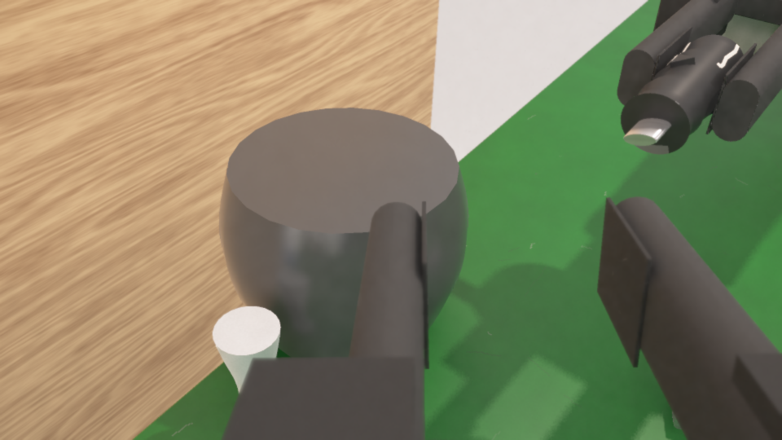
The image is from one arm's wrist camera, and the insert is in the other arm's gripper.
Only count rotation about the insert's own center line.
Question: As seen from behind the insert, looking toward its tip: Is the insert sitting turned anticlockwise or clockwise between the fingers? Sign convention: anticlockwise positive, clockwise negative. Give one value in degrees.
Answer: -20
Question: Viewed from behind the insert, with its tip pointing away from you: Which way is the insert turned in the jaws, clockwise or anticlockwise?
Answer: clockwise
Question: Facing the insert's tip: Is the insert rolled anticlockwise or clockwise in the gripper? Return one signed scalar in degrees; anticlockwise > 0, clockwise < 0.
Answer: 20
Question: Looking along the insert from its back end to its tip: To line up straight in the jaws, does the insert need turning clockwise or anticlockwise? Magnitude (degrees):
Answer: anticlockwise, 20 deg
